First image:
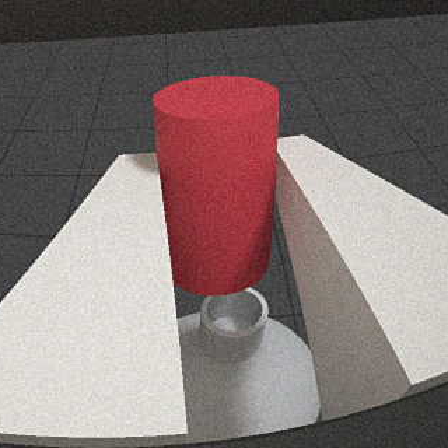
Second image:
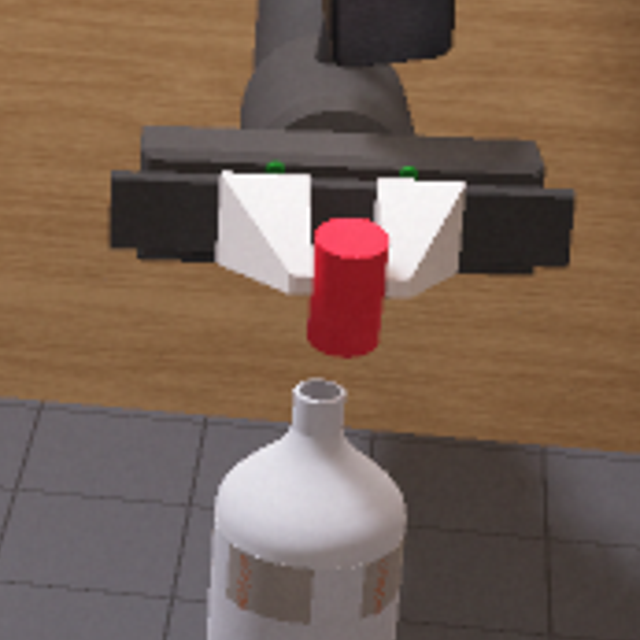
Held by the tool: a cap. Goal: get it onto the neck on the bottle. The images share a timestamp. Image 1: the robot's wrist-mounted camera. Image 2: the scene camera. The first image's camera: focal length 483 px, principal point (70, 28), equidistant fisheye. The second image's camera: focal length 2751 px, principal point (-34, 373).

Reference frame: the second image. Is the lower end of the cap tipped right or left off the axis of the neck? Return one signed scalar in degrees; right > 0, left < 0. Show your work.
Lower end at (342, 337)
20 mm back along its center line: (349, 269)
If it were straight, that would be at (348, 264)
The difference has a component of 1.1 px right
At about 4.19 px/mm, that's 1.1 / 4.19 = 0.3 mm
Its top leans asin(0.3 / 20) = 1° that way, so its lower end points left
So: -1
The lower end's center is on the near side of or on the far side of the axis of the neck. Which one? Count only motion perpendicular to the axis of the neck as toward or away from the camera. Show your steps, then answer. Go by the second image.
The second image: lower end at (342, 337), neck at (320, 390)
The first image: lower end at (215, 261), neck at (234, 309)
Let g be the gap along the axis, d the offset away from the second image's camera, and s the offset to the right in the second image
s ≈ 4.4 mm
In the second image it looks 13.4 mm out along the axis: 0.89 g + 0.46 d = 13.4
In the first image it looks 7.7 mm out along the axis: 0.61 g - 0.78 d - 0.16 s = 7.7
Solving: g = 14.7 mm, d = 0.7 mm
So: far side
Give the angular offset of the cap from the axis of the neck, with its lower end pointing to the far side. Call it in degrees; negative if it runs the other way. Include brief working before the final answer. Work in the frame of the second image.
Lower end at (342, 337)
20 mm back along its center line: (349, 269)
If it were straight, that would be at (348, 264)
The difference has a component of 5.0 px to the near side
At about 1.76 px/mm, that's 5.0 / 1.76 = 2.8 mm
Its top leans asin(2.8 / 20) = 8° that way, so its lower end points to the far side
So: 8
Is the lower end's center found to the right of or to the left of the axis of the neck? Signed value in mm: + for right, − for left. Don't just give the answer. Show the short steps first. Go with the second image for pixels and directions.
Lower end at (342, 337), neck at (320, 390)
Gap along the axis ≈ 14.7 mm
Pushed straight on, it lands at (338, 391)
Its miss has a component of 18.0 px right
Scale that way ≈ 4.08 px/mm
Offset = 18.0 / 4.08 = 4.4 mm
So: 4.4
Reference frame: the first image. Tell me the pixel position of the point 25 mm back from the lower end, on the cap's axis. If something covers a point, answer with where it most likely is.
(216, 123)
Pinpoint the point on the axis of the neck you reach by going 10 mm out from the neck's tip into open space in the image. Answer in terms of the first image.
(239, 275)
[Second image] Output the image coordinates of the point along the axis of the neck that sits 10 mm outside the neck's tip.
(323, 354)
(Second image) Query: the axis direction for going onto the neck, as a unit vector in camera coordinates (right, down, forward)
[-0.01, 0.89, 0.46]
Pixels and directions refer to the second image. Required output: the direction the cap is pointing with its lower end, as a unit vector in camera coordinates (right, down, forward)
[0.00, 0.81, 0.59]
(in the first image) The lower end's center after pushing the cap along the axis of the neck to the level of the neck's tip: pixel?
(211, 313)
